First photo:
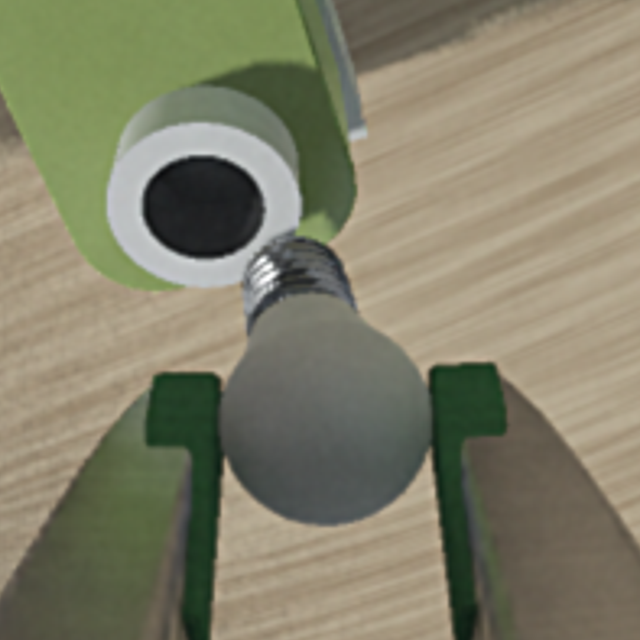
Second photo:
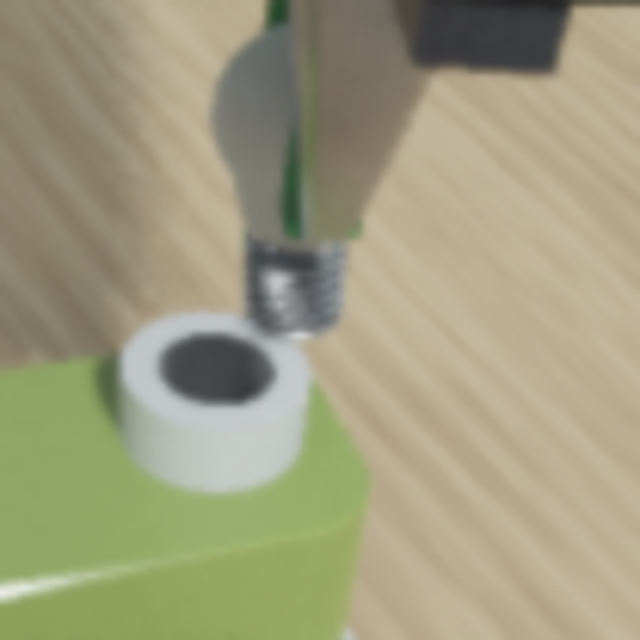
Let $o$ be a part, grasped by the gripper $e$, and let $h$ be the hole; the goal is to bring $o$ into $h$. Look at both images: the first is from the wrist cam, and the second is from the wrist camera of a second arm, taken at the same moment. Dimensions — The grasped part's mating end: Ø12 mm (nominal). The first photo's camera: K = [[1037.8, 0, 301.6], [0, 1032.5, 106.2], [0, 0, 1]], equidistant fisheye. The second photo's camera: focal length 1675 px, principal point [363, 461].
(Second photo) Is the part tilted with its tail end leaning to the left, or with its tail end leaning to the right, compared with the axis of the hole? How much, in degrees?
left, 4°

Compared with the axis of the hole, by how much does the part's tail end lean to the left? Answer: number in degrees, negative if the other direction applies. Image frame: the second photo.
4

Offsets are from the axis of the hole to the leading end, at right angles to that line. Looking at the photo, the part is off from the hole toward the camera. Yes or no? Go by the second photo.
No

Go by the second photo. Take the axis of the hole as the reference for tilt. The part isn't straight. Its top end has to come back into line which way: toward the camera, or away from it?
toward

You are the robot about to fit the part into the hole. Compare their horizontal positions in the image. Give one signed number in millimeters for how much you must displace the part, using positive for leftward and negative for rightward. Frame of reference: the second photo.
+7.8 mm

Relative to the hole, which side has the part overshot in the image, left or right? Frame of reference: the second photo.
Right

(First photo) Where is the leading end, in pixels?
[292, 279]

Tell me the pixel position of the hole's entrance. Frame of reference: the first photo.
[203, 209]

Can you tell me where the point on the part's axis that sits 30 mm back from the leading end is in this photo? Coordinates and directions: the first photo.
[334, 460]

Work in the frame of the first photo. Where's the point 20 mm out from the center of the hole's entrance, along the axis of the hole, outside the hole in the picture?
[193, 324]

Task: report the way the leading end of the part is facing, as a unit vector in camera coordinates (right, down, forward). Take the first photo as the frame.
[-0.13, -0.39, 0.91]

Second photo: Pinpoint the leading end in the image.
[292, 315]

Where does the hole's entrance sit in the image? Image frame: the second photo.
[216, 368]

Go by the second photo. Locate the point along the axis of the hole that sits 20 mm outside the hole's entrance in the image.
[230, 216]

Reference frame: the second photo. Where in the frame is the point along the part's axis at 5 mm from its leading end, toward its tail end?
[294, 277]

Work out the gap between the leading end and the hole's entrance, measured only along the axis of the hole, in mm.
0.7 mm

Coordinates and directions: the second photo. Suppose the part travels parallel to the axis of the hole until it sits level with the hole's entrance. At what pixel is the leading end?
[291, 320]

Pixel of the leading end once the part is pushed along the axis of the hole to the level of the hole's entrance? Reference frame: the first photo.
[292, 275]

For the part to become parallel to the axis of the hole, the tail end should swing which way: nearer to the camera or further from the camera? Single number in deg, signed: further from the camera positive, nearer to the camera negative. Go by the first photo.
3

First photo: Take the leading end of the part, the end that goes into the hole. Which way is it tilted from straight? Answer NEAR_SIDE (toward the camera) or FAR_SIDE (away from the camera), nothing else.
FAR_SIDE

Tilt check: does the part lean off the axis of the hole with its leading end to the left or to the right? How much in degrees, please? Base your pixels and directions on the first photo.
left, 5°
